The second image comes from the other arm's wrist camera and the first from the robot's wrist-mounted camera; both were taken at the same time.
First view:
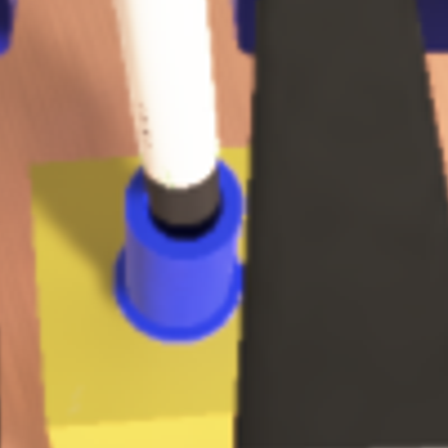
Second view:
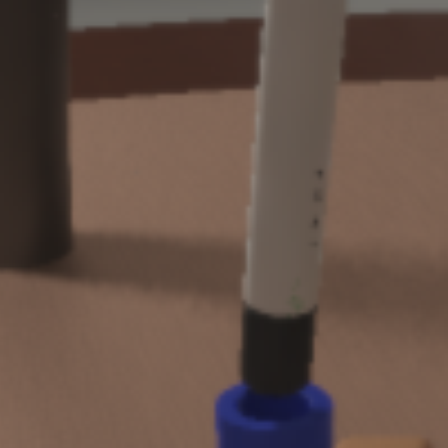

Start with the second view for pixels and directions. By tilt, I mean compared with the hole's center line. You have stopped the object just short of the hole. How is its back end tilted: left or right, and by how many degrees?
Right, 4°

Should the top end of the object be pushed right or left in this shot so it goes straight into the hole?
Left.

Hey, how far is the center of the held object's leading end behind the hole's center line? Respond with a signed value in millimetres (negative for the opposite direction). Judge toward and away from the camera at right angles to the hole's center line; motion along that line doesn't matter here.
-0.2

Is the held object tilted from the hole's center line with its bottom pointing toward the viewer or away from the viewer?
Away
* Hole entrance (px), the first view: [184, 203]
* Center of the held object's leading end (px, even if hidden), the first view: [183, 194]
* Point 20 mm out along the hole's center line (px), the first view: [188, 155]
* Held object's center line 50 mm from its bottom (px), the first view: [160, 7]
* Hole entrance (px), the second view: [274, 403]
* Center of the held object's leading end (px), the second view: [274, 382]
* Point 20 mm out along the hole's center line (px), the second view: [273, 269]
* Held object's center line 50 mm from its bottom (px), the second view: [303, 39]
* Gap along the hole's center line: 3.4 mm
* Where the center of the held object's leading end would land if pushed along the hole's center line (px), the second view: [275, 404]
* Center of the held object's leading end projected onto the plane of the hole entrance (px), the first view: [183, 202]
